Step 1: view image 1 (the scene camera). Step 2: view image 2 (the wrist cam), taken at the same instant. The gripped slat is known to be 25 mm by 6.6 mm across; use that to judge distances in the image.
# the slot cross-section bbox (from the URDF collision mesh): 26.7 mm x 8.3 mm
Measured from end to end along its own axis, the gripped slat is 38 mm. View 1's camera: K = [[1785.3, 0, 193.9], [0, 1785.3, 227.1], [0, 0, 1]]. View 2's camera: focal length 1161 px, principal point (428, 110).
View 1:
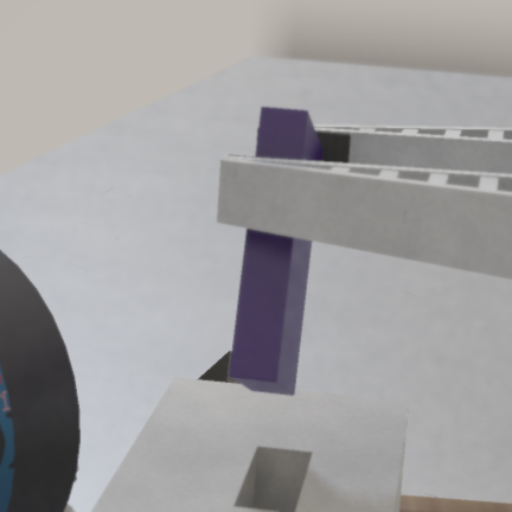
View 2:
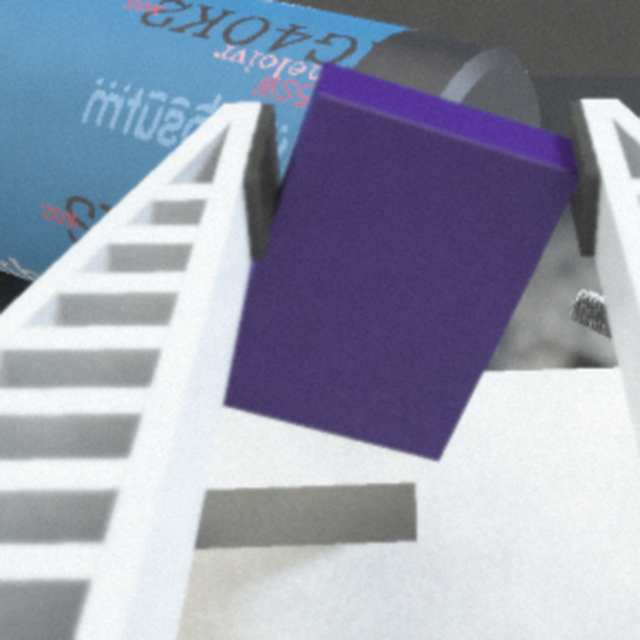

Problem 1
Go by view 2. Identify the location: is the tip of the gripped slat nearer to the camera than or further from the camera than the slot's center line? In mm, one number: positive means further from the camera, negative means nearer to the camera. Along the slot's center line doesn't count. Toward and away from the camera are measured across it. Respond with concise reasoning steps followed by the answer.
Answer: View 2: tip at (327, 411), slot at (294, 515)
View 1: tip at (263, 386), slot at (275, 477)
Let g be the gap along the axis, d the offset away from view 2's camera, and s the offset to the right in view 2
s ≈ 4.3 mm
In view 2 it looks 9.9 mm out along the axis: 0.68 g + 0.74 d - 0.02 s = 9.9
In view 1 it looks 12.7 mm out along the axis: 0.94 g - 0.01 d + 0.33 s = 12.7
Solving: g = 12.0 mm, d = 2.4 mm
Answer: 2.4
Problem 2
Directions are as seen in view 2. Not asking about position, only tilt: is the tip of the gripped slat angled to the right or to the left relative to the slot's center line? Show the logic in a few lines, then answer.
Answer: Tip at (327, 411)
30 mm back along its center line: (422, 186)
If it were straight, that would be at (311, 170)
The difference has a component of 109.2 px to the right
At about 10.62 px/mm, that's 109.2 / 10.62 = 10.3 mm
Its back end leans asin(10.3 / 30) = 20° that way, so its tip points to the left
Answer: Left
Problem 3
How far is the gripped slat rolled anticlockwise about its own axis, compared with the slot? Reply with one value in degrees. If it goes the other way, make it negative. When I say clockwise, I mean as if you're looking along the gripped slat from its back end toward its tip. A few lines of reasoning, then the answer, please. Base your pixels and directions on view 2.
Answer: Across its tip, its midline runs from (212, 381) to (438, 440)
Matched to the slot, that would run from (212, 384) to (437, 438)
So it's rolled about 2° clockwise
Answer: -2
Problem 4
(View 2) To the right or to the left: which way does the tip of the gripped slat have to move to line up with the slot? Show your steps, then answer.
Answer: Tip at (327, 411), slot at (294, 515)
Gap along the axis ≈ 11.9 mm
Pushed straight in, it lands at (332, 492)
Its miss has a component of 39.9 px to the right
Scale that way ≈ 9.19 px/mm
Offset = 39.9 / 9.19 = 4.3 mm
Answer: Left
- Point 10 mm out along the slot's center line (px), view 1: (279, 410)
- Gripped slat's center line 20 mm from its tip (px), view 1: (279, 248)
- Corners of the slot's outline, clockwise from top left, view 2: (176, 490), (415, 482), (418, 541), (164, 550)
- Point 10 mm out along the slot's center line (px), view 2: (288, 447)
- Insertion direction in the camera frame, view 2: [0.01, 0.88, 0.48]
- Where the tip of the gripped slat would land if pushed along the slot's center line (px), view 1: (257, 466)
